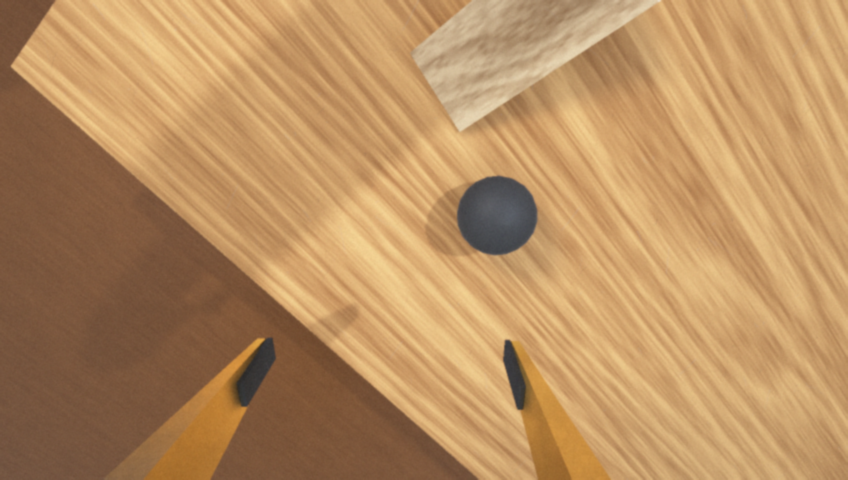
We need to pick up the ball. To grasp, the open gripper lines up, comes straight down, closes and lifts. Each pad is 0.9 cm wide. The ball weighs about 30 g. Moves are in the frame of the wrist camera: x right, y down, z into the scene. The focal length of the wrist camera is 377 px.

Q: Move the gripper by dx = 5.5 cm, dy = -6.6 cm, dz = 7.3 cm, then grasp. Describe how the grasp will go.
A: It slips out of the fingers as they lift.
